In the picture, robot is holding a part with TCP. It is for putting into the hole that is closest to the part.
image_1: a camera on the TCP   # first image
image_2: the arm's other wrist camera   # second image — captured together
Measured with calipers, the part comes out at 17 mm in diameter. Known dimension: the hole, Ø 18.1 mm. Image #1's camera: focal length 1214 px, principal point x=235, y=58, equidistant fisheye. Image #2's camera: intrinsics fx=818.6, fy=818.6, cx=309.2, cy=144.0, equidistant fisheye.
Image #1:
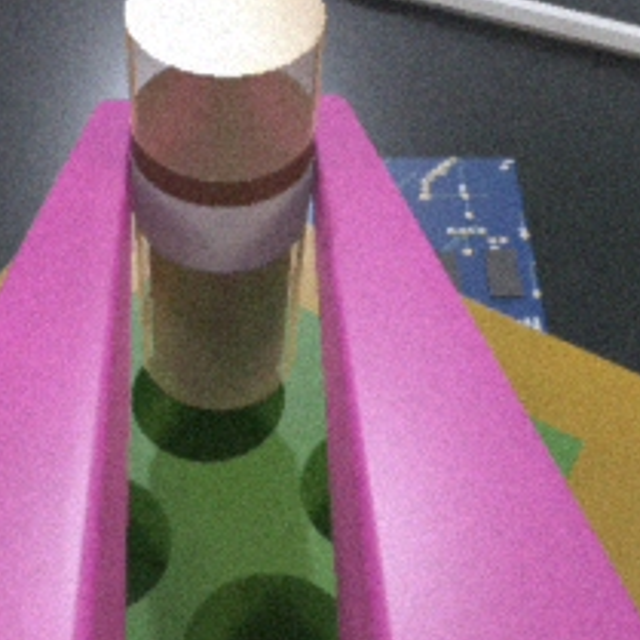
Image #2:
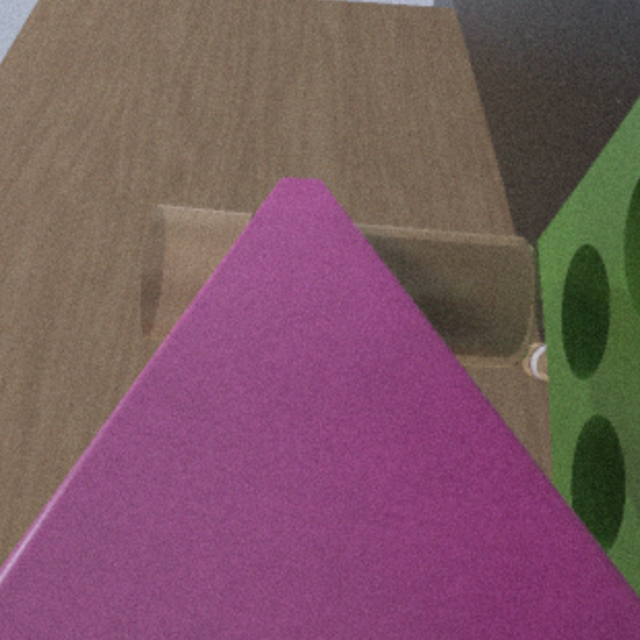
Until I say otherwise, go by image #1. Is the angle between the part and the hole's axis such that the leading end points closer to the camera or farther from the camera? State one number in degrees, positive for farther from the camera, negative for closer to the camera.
-1
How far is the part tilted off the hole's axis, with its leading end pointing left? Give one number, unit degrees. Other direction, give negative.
+2
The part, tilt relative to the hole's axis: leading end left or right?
Left
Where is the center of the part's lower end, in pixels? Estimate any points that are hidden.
x=218, y=351
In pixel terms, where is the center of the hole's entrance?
x=207, y=396
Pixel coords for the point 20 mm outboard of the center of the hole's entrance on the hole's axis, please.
x=203, y=290
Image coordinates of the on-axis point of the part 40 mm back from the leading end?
x=223, y=75
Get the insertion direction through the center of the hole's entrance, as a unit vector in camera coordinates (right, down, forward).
[0.00, 0.76, 0.65]
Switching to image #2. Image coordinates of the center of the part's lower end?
x=522, y=302
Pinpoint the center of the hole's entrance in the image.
x=584, y=311
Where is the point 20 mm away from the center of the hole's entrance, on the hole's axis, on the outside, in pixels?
x=437, y=309
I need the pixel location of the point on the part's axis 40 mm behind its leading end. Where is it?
x=209, y=277
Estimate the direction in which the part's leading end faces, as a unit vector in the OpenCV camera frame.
[1.00, 0.09, 0.02]
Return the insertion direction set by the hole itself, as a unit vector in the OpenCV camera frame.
[1.00, 0.06, 0.03]
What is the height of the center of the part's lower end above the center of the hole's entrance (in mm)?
9.0 mm
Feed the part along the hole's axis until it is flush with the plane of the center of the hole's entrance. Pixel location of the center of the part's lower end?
x=586, y=303
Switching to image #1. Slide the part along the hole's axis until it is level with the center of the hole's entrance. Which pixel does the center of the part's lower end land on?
x=219, y=396
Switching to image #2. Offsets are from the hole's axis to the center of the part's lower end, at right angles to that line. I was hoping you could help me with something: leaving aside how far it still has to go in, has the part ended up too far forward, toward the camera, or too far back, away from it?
forward
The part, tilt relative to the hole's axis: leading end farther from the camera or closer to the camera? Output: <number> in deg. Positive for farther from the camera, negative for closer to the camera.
0
